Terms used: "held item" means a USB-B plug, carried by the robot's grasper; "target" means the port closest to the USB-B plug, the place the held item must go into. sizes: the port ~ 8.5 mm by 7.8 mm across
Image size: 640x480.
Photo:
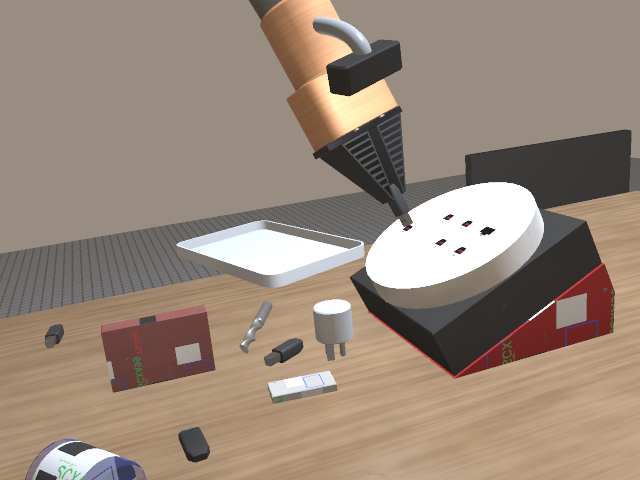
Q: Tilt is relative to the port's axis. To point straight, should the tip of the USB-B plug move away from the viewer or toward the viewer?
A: away
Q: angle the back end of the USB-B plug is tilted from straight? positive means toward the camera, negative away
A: -16°
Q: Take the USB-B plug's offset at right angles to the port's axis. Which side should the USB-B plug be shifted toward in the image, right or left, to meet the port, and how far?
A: Left, 2.2 mm
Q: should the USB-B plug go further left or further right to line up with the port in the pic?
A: further left
